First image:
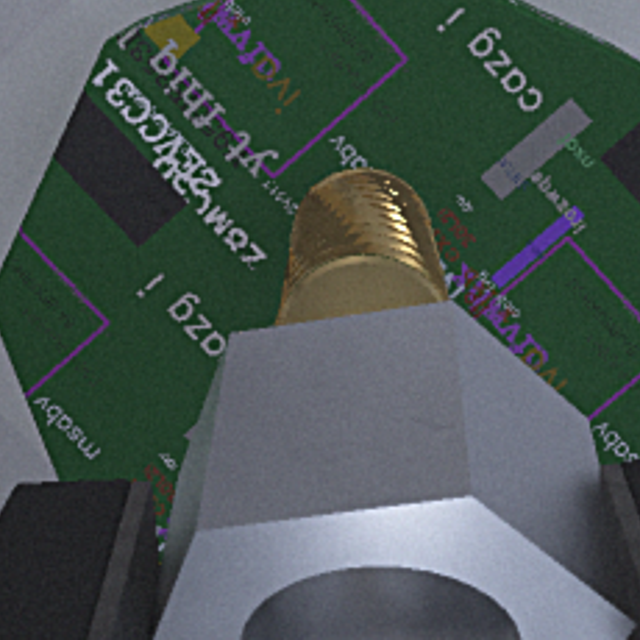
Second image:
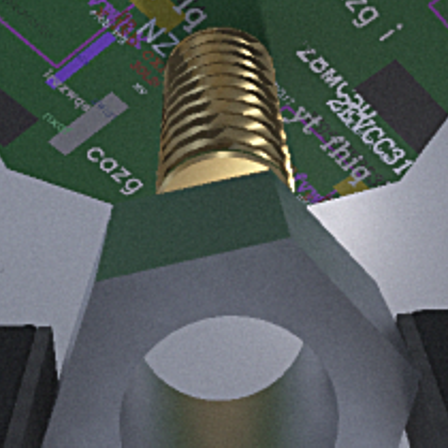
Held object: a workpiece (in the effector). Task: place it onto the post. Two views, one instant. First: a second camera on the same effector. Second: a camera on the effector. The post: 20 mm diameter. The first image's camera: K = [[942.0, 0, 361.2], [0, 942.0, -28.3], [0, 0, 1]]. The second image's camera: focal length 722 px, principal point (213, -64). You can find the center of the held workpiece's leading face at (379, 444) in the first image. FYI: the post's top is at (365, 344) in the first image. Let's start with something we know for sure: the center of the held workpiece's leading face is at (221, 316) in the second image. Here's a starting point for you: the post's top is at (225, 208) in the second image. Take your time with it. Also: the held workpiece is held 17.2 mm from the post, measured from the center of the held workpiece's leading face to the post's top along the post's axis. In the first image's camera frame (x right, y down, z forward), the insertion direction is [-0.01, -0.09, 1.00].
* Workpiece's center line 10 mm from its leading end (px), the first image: (379, 556)
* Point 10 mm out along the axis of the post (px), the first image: (366, 394)
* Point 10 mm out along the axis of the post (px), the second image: (228, 268)
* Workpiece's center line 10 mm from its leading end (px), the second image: (225, 372)
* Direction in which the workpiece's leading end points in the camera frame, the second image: [-0.03, -0.06, 1.00]
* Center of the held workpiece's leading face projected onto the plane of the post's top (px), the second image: (217, 204)
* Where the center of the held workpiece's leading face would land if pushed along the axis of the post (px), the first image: (375, 349)
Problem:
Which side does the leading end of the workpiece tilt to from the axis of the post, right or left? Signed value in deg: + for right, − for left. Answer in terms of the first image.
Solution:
1.6
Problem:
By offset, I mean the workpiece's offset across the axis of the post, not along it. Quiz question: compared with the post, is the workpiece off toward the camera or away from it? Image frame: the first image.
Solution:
Away from it
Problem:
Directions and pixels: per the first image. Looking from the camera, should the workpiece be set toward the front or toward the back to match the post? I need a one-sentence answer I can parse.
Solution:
It should be set toward the front.
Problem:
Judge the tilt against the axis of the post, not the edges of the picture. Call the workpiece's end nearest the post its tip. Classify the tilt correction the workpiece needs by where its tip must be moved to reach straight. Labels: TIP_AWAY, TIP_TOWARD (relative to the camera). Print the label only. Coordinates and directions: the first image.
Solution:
TIP_AWAY
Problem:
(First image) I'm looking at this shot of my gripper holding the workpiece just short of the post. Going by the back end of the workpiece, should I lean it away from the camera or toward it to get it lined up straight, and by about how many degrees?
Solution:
Toward the camera, 21.1°
